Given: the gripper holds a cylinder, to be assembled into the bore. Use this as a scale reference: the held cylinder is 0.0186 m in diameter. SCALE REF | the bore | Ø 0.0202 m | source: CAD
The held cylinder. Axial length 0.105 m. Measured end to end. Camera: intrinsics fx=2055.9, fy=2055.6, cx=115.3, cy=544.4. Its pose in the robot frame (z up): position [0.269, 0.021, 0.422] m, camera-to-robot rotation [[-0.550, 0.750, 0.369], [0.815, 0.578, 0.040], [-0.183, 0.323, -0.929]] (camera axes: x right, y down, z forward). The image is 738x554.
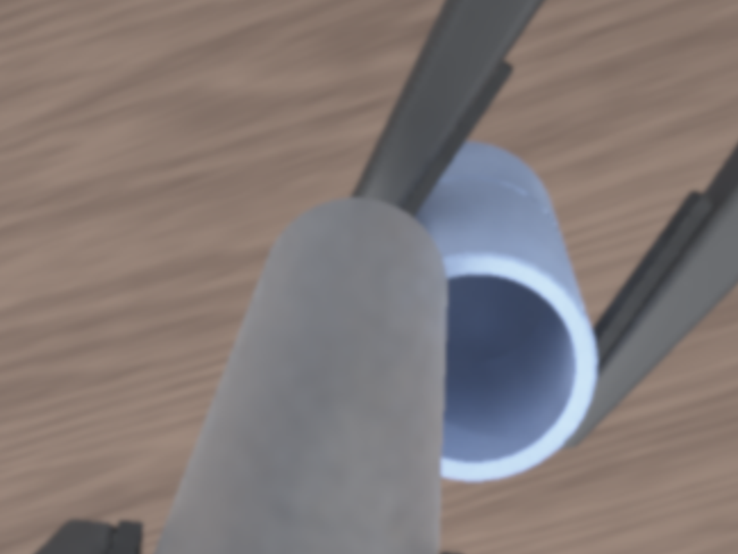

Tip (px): [354, 289]
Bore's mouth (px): [475, 369]
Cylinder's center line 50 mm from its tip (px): [322, 444]
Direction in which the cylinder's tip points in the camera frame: [0.16, -0.36, 0.92]
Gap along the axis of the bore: 2 mm
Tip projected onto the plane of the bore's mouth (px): [354, 285]
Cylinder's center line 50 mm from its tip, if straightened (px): [341, 450]
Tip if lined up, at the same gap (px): [476, 374]
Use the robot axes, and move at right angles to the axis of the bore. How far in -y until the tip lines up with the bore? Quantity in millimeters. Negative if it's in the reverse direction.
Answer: -15
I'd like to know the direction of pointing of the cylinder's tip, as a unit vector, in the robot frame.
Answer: [-0.01, -0.04, -1.00]
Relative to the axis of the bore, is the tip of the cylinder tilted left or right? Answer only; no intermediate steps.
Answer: Right
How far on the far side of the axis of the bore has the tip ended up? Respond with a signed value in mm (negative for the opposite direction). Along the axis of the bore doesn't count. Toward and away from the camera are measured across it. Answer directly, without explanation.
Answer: -9
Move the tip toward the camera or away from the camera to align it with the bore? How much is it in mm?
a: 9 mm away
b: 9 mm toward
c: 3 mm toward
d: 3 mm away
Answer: a
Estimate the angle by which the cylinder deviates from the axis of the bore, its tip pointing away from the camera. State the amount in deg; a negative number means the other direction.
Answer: +1
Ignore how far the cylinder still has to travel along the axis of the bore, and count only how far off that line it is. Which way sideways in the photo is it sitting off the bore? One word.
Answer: left
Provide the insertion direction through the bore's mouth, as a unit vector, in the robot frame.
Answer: [-0.01, -0.07, -1.00]
